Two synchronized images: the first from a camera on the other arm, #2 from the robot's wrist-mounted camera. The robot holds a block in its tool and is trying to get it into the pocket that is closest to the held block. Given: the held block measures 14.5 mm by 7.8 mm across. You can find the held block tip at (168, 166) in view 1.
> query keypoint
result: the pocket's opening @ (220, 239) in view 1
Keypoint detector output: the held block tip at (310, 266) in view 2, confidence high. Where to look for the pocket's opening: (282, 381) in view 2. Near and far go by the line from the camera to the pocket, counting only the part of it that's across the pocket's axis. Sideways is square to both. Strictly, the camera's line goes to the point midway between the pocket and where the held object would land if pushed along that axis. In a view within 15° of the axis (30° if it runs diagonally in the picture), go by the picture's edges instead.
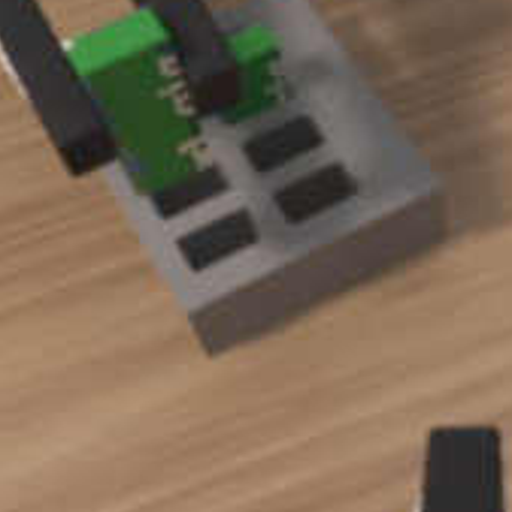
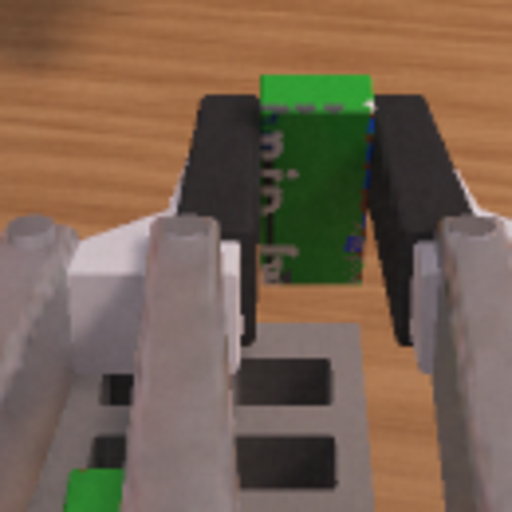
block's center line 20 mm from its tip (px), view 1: (136, 90)
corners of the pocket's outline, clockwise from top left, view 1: (173, 240), (246, 204), (267, 237), (193, 274)
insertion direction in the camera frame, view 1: [0.03, 0.44, 0.90]
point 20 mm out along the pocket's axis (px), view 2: (283, 297)
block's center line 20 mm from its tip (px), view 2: (314, 162)
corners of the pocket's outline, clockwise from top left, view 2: (233, 357), (331, 357), (333, 406), (231, 406)
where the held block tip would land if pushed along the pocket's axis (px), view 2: (307, 379)
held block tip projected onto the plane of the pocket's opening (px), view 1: (202, 249)
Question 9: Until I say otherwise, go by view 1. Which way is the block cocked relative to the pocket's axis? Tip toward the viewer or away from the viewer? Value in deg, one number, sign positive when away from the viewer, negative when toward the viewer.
1
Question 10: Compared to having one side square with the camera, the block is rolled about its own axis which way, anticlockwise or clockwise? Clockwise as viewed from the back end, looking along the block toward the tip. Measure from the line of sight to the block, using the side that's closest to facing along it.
anticlockwise
